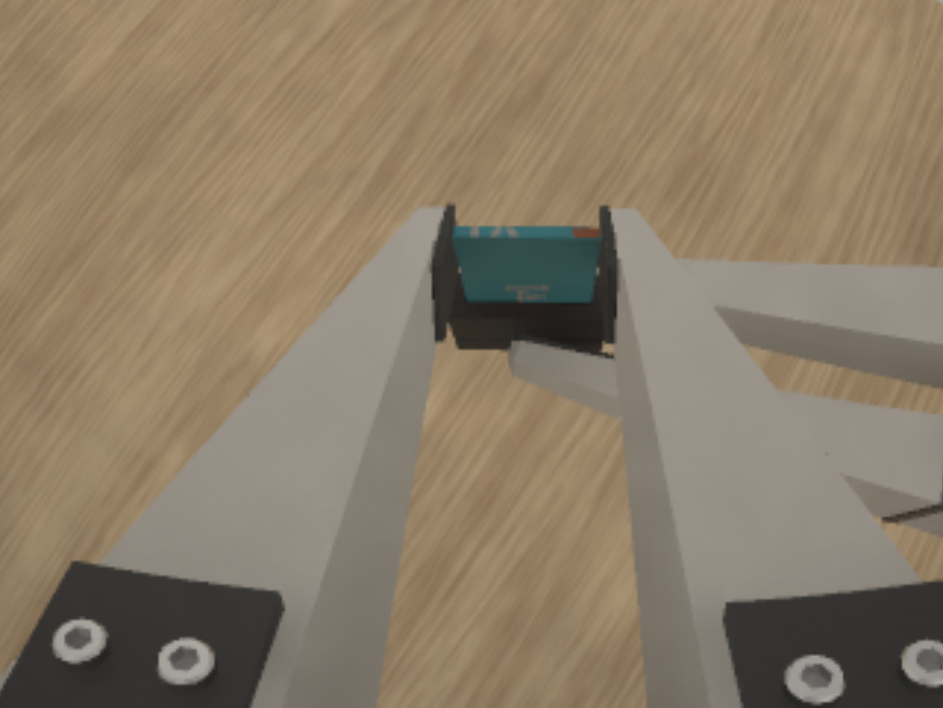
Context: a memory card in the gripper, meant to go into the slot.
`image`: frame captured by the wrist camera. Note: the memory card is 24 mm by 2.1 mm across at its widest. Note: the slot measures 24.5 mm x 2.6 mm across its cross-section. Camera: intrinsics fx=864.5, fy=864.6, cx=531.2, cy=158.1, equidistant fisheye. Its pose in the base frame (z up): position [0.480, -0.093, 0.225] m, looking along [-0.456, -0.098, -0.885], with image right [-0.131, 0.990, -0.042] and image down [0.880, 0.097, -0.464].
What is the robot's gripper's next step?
It's lined up and straight, so slide it straight in.
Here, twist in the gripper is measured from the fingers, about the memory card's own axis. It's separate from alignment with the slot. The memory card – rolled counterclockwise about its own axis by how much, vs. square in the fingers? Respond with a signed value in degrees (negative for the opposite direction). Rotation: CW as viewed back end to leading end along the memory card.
0
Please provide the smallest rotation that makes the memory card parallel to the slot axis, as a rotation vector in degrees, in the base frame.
[0, 0, 0]
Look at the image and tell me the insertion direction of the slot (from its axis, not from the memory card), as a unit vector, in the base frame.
[0.01, -0.03, -1.00]
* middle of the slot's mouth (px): (528,296)
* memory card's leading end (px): (529,297)
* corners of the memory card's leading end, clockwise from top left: (467,291), (590,292), (590,302), (467,301)
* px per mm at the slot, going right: 5.2
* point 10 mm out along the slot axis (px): (527,279)
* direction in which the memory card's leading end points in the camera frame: [0.01, 0.47, 0.88]
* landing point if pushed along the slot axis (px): (529,297)
